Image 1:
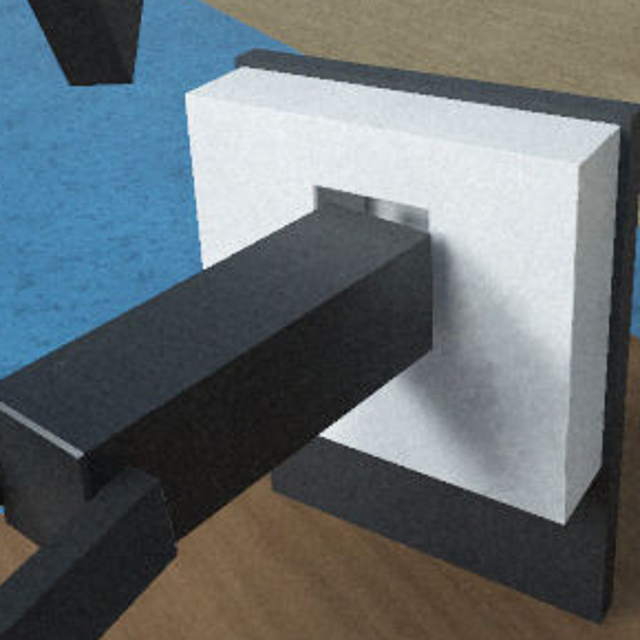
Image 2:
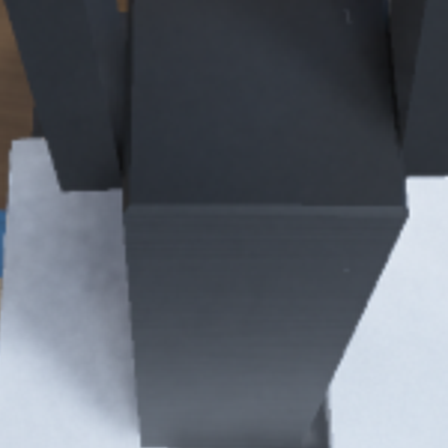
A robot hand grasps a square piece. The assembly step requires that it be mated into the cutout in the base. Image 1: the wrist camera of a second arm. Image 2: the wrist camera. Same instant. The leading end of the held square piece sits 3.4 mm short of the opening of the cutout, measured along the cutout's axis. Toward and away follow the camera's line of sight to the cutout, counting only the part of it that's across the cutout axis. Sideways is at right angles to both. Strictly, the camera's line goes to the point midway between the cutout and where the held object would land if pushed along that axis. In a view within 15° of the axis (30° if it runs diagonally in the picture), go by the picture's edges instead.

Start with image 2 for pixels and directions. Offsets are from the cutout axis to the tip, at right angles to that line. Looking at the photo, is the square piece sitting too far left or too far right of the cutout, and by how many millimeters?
Too far left, 4.8 mm
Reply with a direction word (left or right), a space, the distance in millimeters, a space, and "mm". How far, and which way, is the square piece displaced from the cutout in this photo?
left 4.8 mm
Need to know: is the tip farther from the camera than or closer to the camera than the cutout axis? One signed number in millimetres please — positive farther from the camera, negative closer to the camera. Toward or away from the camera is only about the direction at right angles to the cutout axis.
+2.7
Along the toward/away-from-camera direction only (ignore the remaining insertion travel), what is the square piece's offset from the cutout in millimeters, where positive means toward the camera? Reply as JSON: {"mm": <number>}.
{"mm": -2.7}
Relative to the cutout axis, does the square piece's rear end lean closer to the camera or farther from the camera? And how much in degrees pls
2 degrees closer
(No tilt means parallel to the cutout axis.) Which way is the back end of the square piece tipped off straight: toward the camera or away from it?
The back end is tipped toward the camera.
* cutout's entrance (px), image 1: (371, 256)
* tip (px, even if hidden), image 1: (382, 272)
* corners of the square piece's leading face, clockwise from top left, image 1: (334, 204), (430, 234), (432, 343), (339, 306)
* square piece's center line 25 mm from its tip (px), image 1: (318, 314)
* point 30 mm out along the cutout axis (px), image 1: (306, 309)
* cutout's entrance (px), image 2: (245, 385)
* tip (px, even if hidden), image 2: (218, 373)
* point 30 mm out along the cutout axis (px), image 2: (235, 335)
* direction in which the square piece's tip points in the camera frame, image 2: [0.01, 0.40, 0.91]
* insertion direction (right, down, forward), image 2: [0.14, 0.40, 0.90]
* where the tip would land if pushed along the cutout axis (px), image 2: (220, 378)
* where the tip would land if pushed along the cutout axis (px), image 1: (389, 267)
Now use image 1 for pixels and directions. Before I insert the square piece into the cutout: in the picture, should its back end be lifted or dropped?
Dropped
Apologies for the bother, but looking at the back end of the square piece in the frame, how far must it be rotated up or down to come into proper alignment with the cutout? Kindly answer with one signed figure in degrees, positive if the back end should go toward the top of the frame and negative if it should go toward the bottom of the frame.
-5°
